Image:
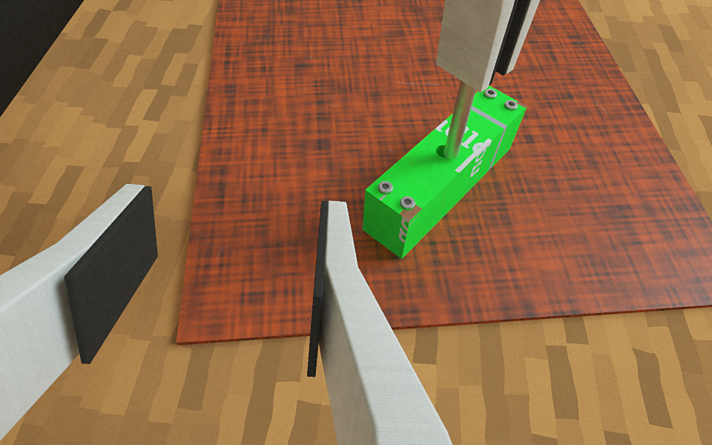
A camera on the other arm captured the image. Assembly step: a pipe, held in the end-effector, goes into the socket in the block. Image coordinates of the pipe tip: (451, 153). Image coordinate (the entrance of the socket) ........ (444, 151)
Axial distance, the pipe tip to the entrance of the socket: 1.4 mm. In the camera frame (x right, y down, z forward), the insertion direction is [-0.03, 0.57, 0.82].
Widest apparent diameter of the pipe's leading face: 15 px
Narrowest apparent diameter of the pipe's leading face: 11 px
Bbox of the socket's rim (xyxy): [435, 145, 452, 157]
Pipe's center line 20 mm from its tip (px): (460, 116)
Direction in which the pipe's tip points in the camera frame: [-0.02, 0.58, 0.82]
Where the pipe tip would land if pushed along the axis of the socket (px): (450, 156)
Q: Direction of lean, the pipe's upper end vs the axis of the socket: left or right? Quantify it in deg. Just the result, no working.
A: 0.6° left
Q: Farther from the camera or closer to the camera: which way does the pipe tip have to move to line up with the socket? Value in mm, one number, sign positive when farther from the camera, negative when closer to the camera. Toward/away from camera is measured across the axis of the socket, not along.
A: 1.9
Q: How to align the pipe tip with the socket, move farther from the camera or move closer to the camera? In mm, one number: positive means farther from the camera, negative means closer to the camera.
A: 1.9
